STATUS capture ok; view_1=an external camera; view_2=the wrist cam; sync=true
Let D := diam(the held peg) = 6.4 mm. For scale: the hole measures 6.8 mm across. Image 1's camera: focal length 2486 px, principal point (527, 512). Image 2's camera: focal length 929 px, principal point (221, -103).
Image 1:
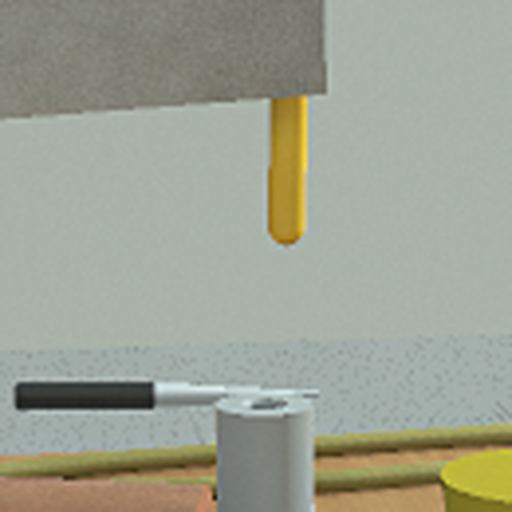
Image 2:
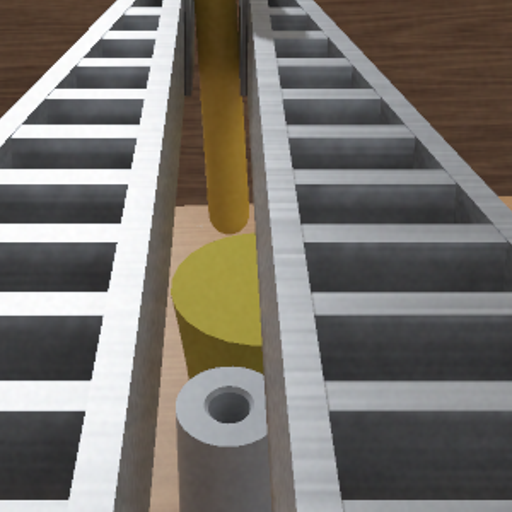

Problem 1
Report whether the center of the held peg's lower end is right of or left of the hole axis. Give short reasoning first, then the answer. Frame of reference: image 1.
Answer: Leading end at (285, 244), hole at (264, 403)
Gap along the axis ≈ 28.2 mm
Pushed straight in, it lands at (287, 404)
Its miss has a component of 22.7 px right
Scale that way ≈ 5.73 px/mm
Offset = 22.7 / 5.73 = 4.0 mm
Answer: Right
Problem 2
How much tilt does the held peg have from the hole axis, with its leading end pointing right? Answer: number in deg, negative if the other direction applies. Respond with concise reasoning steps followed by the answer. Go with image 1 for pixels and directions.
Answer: Leading end at (285, 244)
20 mm back along its center line: (288, 128)
If it were straight, that would be at (284, 128)
The difference has a component of 3.6 px right
At about 5.9 px/mm, that's 3.6 / 5.9 = 0.6 mm
Its tail end leans asin(0.6 / 20) = 2° that way, so its leading end points left
Answer: -2
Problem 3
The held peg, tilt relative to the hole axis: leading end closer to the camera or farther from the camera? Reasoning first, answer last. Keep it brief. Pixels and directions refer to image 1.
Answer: If it were straight, the held peg would be seen about 80° from end-on
It's seen about 83° from end-on
Its tail end leans 83 - 80 = 3° farther from the camera, so its leading end points closer to the camera
Answer: Closer
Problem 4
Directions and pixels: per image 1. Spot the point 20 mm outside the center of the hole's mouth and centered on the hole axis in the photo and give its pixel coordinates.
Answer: (263, 291)
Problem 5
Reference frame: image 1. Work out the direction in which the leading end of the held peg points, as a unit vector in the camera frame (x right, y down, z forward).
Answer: [-0.04, 0.97, 0.23]
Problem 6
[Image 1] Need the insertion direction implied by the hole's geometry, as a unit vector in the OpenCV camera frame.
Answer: [-0.02, 0.96, 0.28]
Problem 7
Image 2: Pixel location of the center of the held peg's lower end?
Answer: (230, 231)
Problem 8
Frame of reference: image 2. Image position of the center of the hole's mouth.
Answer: (229, 404)
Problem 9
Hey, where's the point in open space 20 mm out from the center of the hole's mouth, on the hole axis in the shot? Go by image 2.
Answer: (226, 293)
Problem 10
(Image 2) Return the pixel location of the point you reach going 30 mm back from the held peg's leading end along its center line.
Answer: (218, 49)
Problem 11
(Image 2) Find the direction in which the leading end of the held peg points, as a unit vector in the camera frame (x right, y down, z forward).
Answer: [0.06, 0.98, 0.18]
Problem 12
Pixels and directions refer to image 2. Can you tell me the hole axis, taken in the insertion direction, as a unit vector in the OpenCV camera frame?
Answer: [0.02, 0.98, 0.21]
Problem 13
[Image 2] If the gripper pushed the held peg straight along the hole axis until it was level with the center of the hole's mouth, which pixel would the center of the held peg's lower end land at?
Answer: (233, 386)
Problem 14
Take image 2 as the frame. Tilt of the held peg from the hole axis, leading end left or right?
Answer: Right
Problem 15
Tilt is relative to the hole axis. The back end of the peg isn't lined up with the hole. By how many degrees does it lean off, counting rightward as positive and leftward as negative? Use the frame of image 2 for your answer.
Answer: -2°
